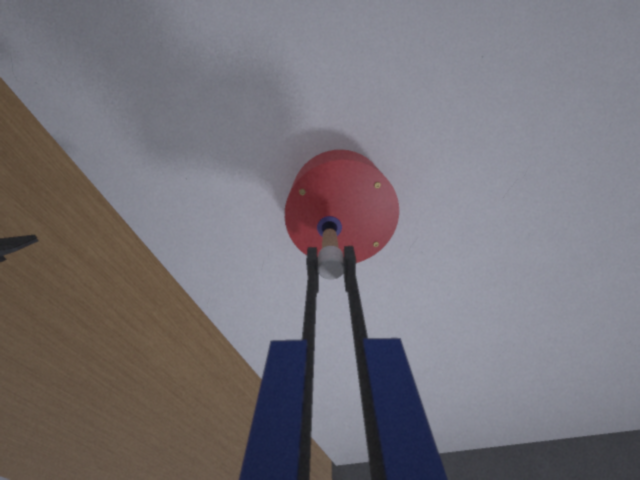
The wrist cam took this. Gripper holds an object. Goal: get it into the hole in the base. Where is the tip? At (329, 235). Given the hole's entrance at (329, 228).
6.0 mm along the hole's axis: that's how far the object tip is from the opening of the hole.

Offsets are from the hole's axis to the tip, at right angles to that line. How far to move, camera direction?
3.3 mm toward the camera.
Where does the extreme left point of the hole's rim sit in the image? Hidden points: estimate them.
(321, 228)
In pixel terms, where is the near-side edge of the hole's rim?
(329, 220)
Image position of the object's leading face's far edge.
(329, 241)
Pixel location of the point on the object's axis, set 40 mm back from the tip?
(331, 266)
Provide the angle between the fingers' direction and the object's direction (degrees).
0 deg
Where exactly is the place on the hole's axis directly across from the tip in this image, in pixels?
(329, 231)
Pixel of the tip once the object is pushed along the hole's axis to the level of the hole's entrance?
(329, 231)
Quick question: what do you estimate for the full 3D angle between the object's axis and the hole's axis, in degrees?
0 deg
